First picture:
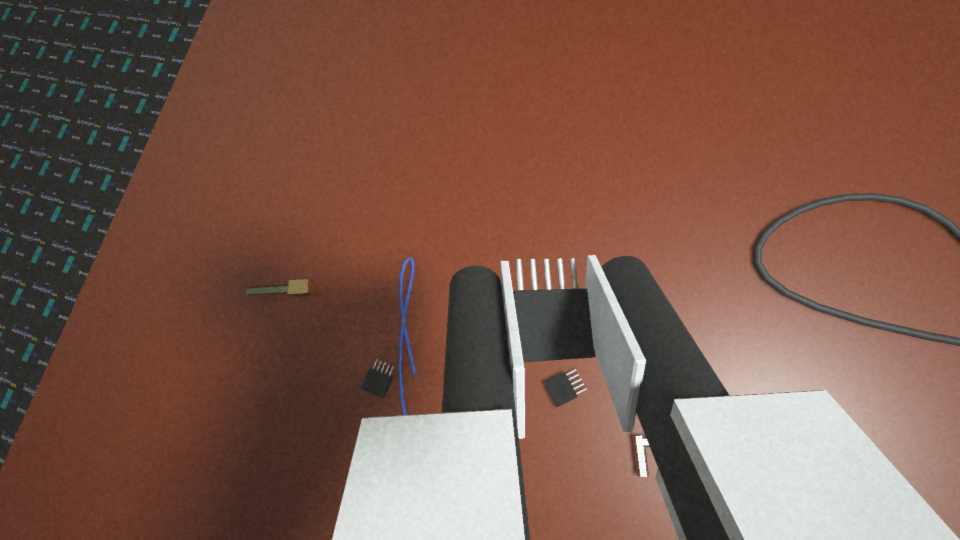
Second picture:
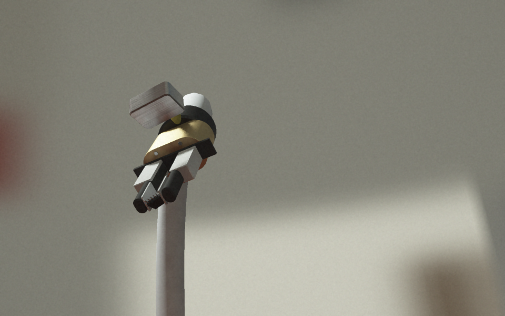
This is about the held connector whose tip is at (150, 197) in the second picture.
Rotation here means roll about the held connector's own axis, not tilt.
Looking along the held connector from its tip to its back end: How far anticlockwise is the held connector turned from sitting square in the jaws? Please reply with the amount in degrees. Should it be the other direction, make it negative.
14
